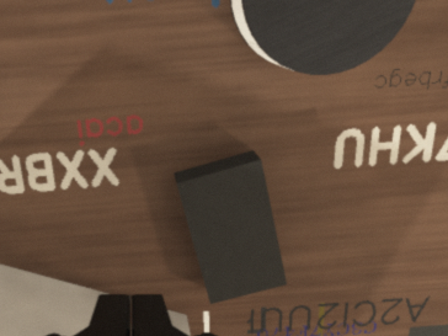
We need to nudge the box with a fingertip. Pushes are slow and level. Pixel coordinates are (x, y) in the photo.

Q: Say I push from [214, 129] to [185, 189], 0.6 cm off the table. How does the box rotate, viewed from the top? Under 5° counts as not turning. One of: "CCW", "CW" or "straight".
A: CCW
